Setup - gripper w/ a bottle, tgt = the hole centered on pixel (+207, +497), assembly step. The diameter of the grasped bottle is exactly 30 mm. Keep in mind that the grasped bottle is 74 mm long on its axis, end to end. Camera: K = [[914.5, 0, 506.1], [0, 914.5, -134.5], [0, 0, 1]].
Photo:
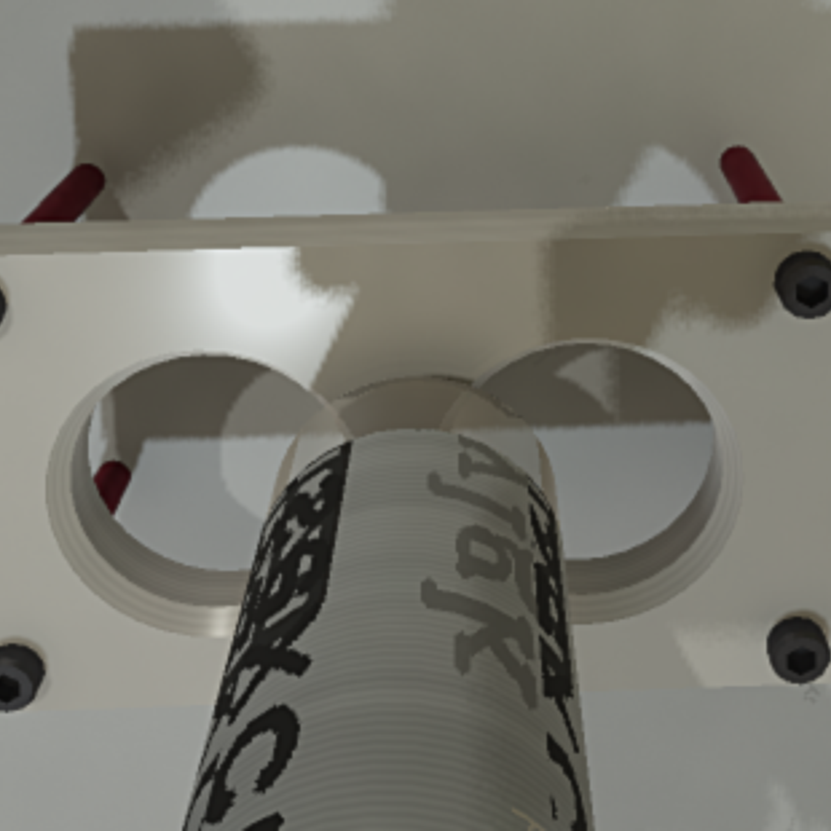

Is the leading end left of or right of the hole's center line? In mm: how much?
22.1 mm right
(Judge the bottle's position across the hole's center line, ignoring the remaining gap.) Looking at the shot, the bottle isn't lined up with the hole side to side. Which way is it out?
Right
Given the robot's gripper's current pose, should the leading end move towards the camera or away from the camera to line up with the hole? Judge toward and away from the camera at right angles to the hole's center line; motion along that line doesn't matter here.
away
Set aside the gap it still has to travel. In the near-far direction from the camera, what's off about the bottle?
It's too near the camera.
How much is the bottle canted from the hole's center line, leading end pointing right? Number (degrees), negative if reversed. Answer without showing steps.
-1.1
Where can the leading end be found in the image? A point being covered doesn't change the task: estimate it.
(416,490)
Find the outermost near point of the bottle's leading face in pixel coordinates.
(444,383)
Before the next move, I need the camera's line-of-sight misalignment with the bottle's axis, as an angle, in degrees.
42.1
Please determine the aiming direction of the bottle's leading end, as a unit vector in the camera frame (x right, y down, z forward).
[-0.04, -0.14, 0.99]
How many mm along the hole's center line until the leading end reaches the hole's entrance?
2.4 mm
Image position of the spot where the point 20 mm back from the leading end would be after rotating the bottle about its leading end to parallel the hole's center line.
(398,680)
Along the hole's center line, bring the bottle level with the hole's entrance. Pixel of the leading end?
(418,473)
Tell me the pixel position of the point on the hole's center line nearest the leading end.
(200,515)
